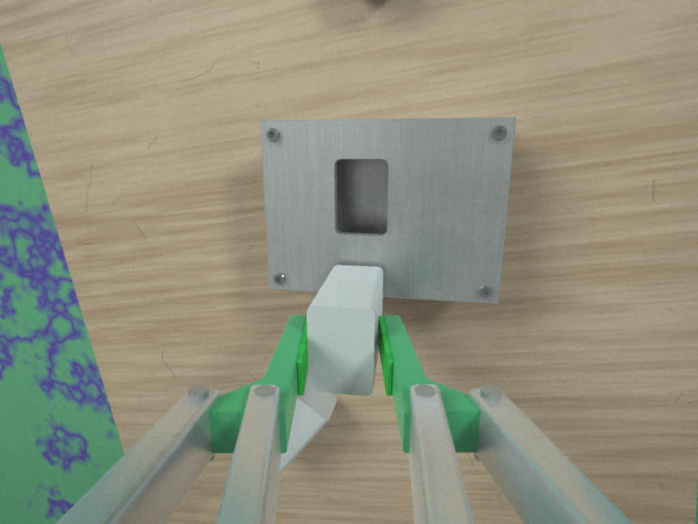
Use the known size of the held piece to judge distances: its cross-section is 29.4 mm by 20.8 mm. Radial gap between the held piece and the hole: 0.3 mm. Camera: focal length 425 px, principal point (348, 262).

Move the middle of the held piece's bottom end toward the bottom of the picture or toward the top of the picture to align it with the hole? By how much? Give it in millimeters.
Up, 42 mm

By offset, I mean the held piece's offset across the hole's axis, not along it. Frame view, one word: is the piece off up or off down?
down

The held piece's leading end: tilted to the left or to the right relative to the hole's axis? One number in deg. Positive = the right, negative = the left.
-4.0

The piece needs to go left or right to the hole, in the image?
Right

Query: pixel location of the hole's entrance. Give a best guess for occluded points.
(360, 197)

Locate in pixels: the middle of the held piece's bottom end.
(357, 299)

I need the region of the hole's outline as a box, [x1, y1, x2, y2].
[334, 158, 388, 236]

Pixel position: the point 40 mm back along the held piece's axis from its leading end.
(343, 341)

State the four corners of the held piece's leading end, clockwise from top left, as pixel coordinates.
(332, 264), (383, 266), (381, 334), (332, 331)

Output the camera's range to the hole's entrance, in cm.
17.0 cm

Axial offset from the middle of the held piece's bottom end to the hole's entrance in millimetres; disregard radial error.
Can't tell exactly when looking along the axis: probably 0 to 17 mm. A look from the side would help.

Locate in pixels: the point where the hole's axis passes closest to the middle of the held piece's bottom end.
(359, 198)

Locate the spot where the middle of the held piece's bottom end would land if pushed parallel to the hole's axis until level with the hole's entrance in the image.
(358, 297)
